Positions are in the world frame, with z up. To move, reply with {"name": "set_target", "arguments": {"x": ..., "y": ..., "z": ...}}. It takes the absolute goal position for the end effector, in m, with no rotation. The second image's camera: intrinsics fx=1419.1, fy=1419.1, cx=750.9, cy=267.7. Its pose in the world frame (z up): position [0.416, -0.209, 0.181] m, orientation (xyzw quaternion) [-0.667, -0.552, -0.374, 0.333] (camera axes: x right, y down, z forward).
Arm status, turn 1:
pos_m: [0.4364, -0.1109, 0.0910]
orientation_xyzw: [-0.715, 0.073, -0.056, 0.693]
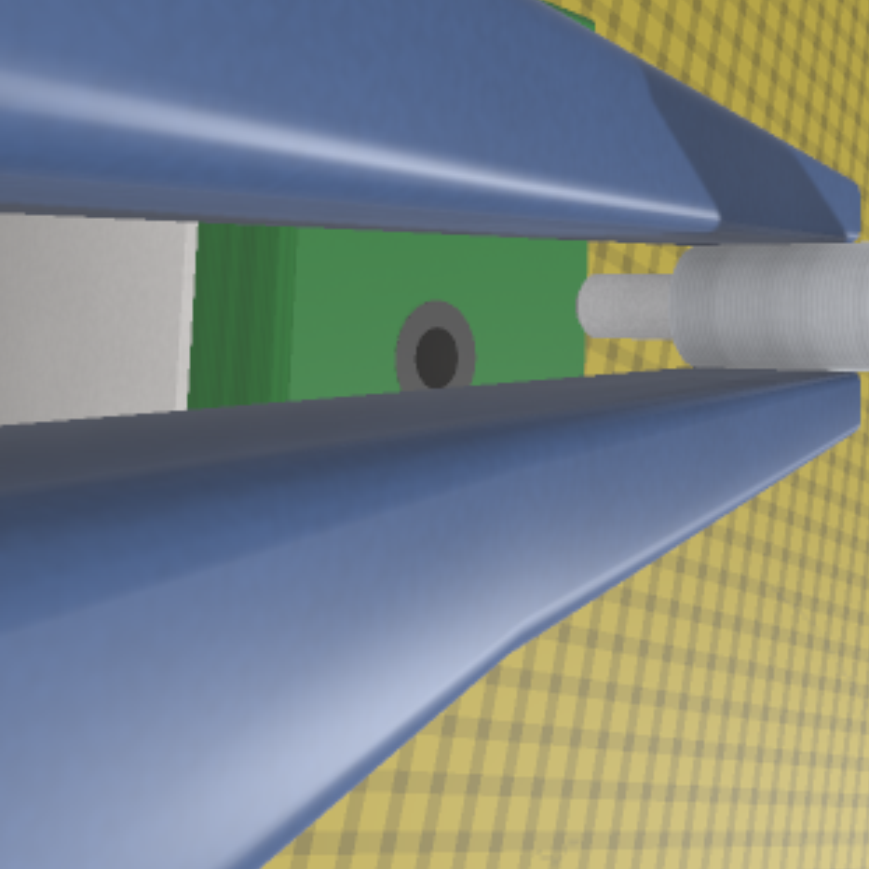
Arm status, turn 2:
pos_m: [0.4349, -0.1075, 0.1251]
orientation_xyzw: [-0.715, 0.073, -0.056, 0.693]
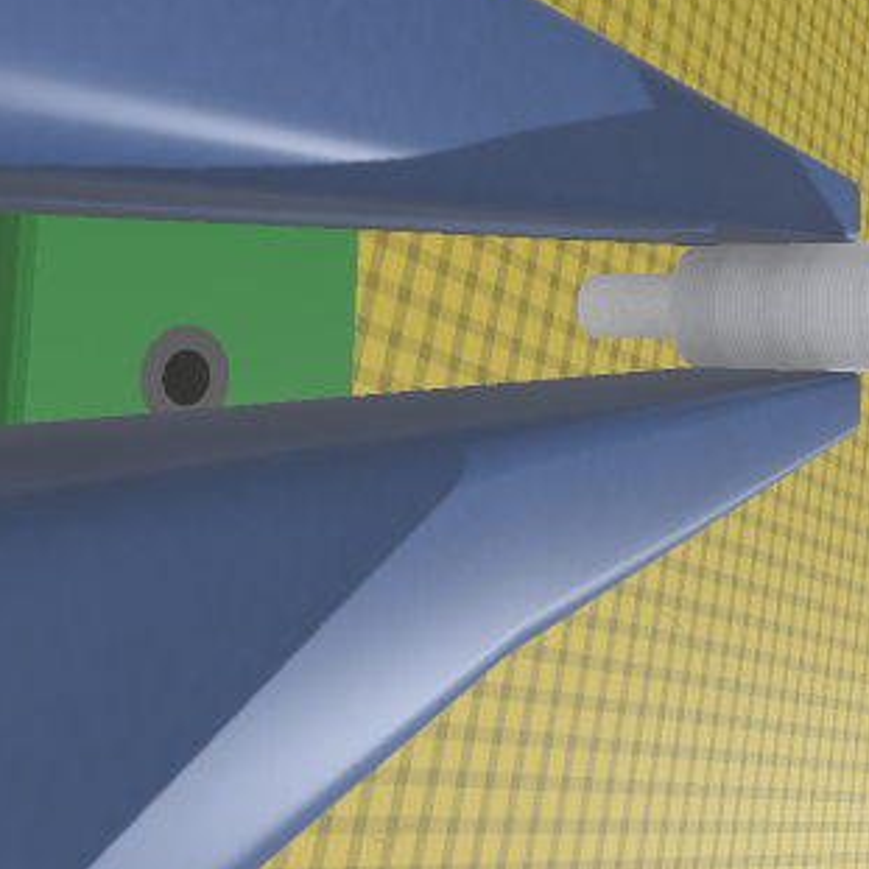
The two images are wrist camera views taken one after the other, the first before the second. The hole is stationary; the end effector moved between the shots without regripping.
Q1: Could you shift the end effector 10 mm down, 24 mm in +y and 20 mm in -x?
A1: {"name": "set_target", "arguments": {"x": 0.4149, "y": -0.0835, "z": 0.1151}}
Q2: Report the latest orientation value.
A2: [-0.715, 0.073, -0.056, 0.693]
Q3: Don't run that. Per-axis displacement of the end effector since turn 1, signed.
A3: [-0.0015, 0.0034, 0.0341]
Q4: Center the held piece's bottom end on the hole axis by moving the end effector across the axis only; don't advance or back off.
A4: {"name": "set_target", "arguments": {"x": 0.4430, "y": -0.1018, "z": 0.1251}}
